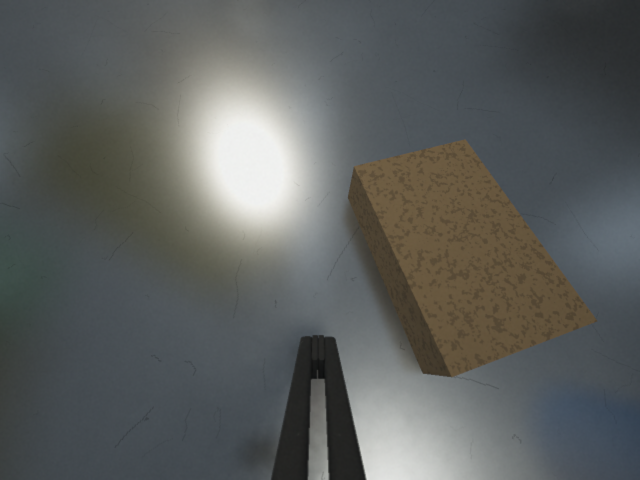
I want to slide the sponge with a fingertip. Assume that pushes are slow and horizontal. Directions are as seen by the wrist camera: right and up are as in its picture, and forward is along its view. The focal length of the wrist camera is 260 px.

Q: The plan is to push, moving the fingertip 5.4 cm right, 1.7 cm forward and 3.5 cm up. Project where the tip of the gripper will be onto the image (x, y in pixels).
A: (428, 259)

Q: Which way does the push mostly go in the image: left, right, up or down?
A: right

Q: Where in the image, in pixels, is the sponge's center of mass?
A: (445, 246)

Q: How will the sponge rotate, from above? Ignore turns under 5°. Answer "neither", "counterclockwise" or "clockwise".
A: neither

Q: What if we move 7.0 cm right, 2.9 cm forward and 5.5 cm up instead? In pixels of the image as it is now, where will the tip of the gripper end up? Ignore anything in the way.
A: (448, 219)

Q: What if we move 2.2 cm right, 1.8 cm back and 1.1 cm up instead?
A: (379, 333)

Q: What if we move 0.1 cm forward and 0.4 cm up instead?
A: (317, 334)

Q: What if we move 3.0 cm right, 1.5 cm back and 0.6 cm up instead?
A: (397, 343)

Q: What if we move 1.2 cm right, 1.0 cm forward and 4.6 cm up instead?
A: (343, 236)
